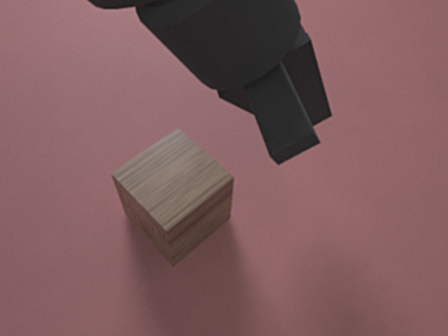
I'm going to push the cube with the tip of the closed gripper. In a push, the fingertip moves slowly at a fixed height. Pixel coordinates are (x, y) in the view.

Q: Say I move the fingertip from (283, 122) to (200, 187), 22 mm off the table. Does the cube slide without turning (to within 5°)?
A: No
